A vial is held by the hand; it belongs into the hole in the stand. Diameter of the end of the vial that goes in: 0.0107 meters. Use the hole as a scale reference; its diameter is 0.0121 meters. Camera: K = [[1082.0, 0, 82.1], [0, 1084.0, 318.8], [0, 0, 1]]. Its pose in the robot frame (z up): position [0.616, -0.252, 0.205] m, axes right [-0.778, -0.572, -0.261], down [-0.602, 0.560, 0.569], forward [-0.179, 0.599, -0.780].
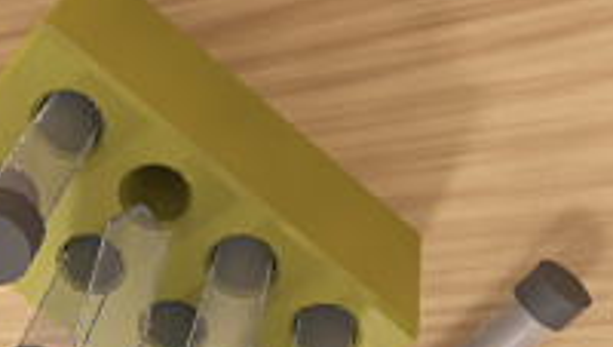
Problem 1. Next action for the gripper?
Swing the vial's rear end 5° left and 2° farther from the camera, pivoting on its tip. Shift the vial 1.6 mm right and 3.9 mm closer to the camera. Then slide it straight in.
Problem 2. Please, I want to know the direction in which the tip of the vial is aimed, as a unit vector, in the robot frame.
[0.07, 0.07, -0.99]
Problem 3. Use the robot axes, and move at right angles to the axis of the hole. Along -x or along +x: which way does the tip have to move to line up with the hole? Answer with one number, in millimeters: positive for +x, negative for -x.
-0.3
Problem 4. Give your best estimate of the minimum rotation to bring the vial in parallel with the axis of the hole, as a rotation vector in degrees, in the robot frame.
[-4, 4, 0]
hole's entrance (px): (156,197)
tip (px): (140,211)
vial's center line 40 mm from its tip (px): (110,339)
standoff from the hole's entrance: 0.3 mm
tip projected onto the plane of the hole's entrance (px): (141,210)
